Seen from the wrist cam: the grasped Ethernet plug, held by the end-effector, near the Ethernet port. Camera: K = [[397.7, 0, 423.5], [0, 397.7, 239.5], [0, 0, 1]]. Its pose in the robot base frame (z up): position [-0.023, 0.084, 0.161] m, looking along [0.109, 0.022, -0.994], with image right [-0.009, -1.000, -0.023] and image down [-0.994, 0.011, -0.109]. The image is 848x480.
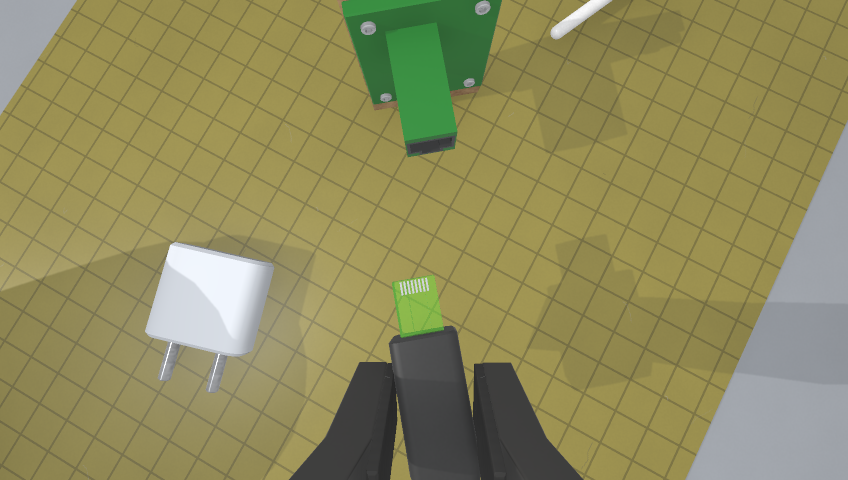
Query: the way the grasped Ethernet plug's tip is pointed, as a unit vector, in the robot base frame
[0.99, 0.16, 0.00]

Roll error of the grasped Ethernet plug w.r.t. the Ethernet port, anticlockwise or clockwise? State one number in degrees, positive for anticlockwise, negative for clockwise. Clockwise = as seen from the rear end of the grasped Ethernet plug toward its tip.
0

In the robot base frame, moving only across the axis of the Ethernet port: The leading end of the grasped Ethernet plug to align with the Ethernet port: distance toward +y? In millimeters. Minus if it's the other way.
-11

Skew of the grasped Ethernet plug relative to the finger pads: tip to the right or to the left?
Left

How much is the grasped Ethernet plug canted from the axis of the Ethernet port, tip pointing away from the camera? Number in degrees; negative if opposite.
0

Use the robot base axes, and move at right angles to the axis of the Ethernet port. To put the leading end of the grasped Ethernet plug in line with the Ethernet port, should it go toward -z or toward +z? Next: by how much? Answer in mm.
-z, 1 mm

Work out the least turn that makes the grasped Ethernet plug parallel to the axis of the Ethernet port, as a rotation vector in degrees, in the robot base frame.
[0, 0, 0]

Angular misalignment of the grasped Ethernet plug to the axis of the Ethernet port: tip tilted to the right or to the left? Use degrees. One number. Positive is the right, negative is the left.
0

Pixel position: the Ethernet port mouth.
[431, 145]

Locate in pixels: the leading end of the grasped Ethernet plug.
[413, 278]

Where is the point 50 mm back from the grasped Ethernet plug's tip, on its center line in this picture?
[445, 466]

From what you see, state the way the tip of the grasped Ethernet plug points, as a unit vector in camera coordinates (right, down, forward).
[-0.17, -0.98, 0.11]

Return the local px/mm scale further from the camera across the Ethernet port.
1.2

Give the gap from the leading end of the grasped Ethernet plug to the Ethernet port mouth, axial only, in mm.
37 mm

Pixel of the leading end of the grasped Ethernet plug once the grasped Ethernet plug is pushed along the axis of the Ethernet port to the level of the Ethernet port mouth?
[391, 151]

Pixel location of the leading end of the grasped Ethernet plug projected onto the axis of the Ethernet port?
[454, 271]
